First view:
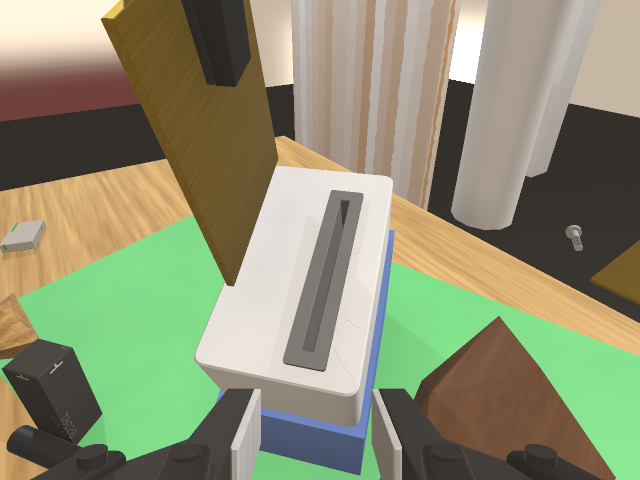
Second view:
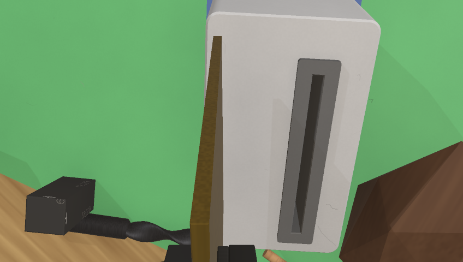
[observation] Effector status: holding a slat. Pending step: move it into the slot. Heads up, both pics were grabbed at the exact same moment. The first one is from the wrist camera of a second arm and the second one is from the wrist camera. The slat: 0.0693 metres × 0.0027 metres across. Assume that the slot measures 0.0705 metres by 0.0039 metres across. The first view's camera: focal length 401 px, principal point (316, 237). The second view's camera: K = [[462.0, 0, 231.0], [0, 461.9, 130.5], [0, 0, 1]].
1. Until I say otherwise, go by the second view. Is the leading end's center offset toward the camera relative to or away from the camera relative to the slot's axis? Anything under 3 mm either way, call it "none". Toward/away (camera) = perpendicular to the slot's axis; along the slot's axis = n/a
Toward
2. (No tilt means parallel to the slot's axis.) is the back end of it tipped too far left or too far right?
right
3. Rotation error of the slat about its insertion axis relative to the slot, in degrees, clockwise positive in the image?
-3
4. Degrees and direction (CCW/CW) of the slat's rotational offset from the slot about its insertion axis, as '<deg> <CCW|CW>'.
3 CCW
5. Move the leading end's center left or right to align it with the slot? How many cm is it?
3.1 cm right
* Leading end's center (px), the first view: (255, 214)
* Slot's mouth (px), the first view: (328, 265)
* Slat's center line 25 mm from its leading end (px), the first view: (243, 171)
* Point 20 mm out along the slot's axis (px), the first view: (324, 235)
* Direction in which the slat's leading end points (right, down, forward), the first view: [0.06, 0.60, 0.80]
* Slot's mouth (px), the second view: (306, 161)
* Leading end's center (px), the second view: (218, 131)
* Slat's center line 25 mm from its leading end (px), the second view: (216, 168)
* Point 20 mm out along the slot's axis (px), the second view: (312, 191)
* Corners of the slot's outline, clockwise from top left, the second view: (312, 75), (323, 75), (300, 233), (291, 233)
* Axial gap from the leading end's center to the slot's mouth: 0.7 cm
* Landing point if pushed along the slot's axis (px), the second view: (219, 121)
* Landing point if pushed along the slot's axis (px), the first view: (259, 226)
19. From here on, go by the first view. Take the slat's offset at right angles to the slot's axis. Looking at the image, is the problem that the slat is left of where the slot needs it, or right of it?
It's left of it.
